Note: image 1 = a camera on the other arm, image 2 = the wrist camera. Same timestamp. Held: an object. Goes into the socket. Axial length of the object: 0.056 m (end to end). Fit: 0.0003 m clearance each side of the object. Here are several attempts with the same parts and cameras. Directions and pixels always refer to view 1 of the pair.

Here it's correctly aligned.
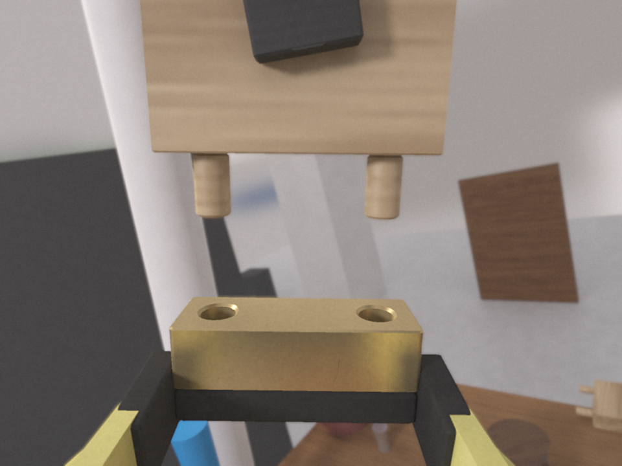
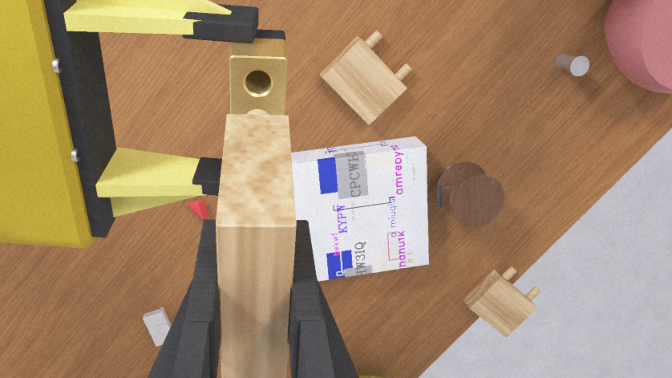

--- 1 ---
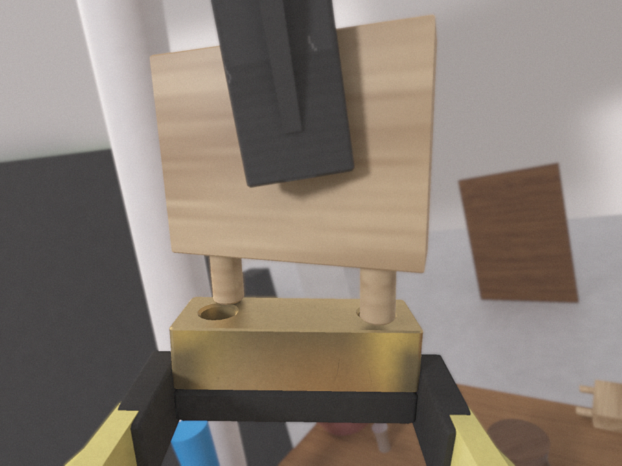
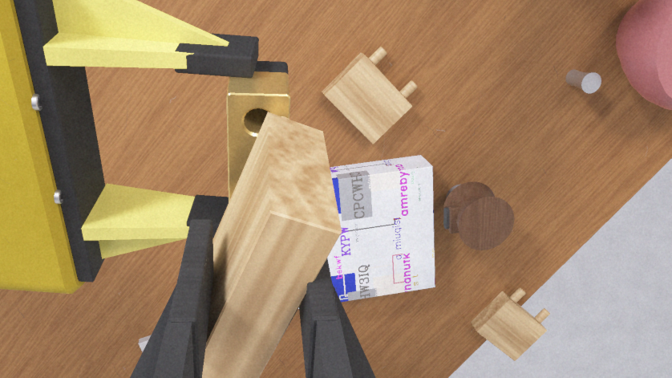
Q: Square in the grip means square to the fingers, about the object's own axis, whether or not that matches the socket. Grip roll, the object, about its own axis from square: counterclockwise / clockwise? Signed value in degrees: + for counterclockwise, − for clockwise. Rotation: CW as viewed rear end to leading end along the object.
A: -20
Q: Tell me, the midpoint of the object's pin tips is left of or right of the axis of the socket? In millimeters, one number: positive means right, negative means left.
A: 0
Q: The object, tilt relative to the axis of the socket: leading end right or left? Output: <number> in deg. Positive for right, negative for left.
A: 2
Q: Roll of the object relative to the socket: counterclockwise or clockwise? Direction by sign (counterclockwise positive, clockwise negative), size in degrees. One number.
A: -20
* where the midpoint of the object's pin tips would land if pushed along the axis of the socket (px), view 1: (297, 312)

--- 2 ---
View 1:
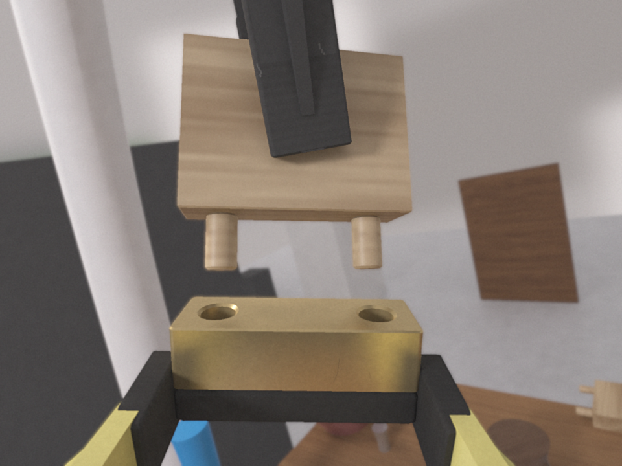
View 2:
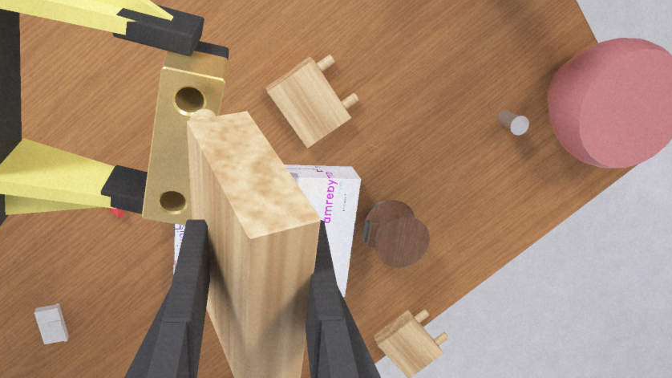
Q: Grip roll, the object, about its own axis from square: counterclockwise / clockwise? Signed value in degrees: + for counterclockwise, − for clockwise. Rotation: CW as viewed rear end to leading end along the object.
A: -1
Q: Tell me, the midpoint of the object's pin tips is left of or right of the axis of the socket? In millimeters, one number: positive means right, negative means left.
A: 0
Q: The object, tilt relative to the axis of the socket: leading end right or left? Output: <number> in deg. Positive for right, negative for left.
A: 1
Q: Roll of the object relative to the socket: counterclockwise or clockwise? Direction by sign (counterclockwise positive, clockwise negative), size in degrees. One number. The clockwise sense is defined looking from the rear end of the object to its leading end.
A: 11
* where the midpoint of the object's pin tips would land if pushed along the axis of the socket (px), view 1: (297, 299)

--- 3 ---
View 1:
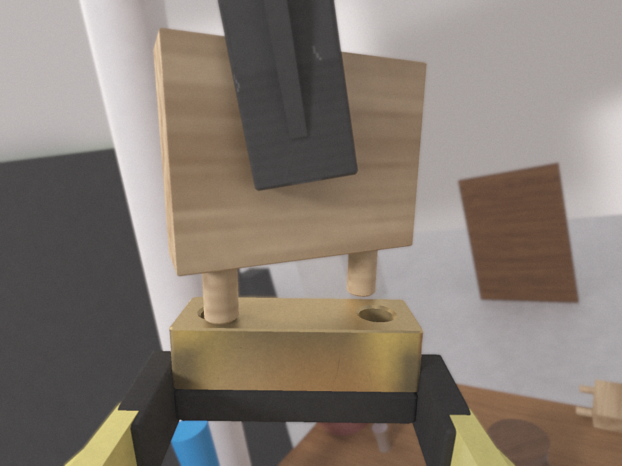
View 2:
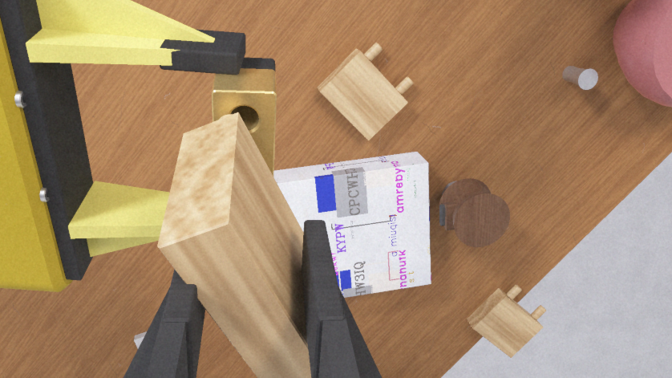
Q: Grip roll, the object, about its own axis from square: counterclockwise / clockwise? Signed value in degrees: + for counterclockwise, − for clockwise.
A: 25
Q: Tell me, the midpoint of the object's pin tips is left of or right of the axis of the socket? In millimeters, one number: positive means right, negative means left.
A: 0
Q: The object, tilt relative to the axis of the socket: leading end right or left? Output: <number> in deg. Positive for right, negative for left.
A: 0
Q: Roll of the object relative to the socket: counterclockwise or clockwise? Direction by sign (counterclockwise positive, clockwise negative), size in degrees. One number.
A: 25
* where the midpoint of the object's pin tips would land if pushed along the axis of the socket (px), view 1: (297, 304)

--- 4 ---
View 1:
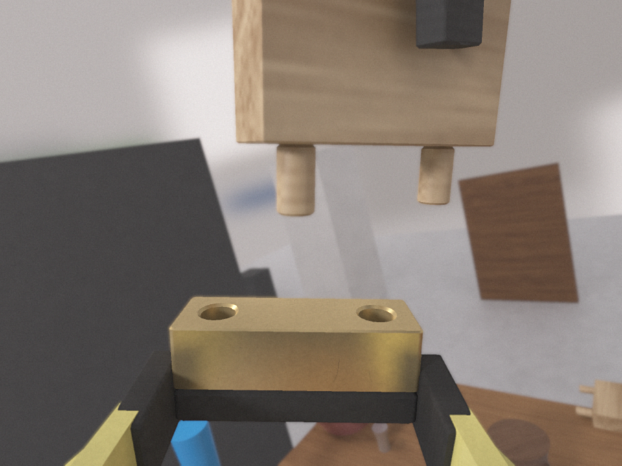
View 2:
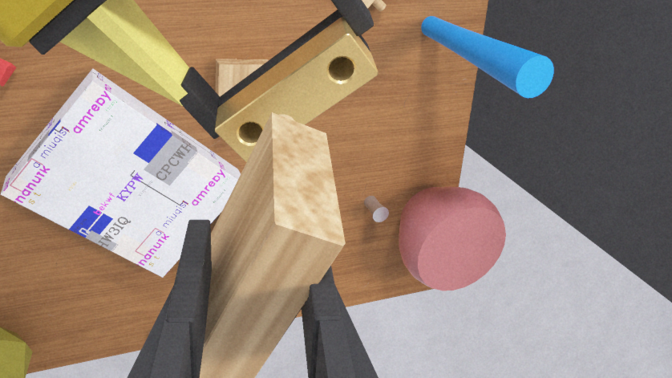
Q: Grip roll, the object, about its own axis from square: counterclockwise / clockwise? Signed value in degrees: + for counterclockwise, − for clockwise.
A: -22
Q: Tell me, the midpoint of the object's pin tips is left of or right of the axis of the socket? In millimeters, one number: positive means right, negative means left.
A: 16
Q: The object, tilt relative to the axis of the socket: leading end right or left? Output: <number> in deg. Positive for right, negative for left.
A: 0
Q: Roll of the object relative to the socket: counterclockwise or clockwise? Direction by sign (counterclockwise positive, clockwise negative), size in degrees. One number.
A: 27
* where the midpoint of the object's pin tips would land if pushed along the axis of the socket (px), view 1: (366, 311)
